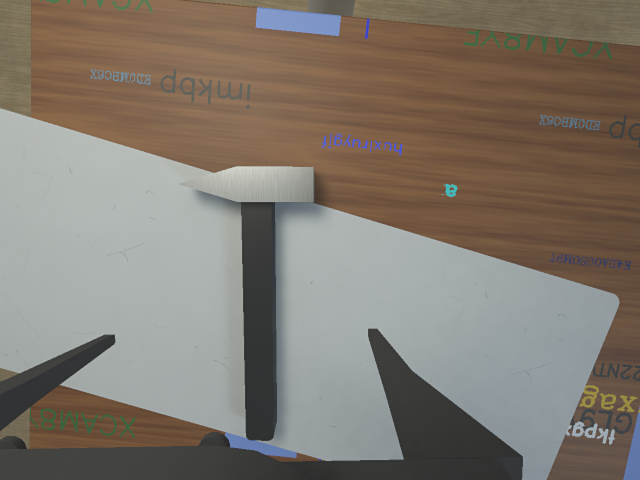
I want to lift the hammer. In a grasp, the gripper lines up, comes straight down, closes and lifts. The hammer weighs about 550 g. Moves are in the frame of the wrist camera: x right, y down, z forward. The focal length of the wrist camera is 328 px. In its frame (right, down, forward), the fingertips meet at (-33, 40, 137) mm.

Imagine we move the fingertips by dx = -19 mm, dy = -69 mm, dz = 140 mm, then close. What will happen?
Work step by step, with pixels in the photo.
Open fingertips: (195, 206) and (321, 203)
Their height above the table: 9 mm
Way in: clear.
The fingers overlap it by 18 mm from their tips.
Width at the pads: 58 mm
Once gripped, the pads press on it head-on.
Weight: about 550 g
Center of mass: (261, 201), 18 mm horizontally from the middle of where it's gripped
The pads can hold that.
Answer: It's held firmly, and lifts cleanly.

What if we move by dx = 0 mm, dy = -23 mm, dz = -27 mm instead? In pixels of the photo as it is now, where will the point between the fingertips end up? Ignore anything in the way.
(221, 289)

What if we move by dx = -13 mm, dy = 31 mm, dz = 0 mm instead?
(208, 408)

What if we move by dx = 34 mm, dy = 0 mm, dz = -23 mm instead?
(323, 354)
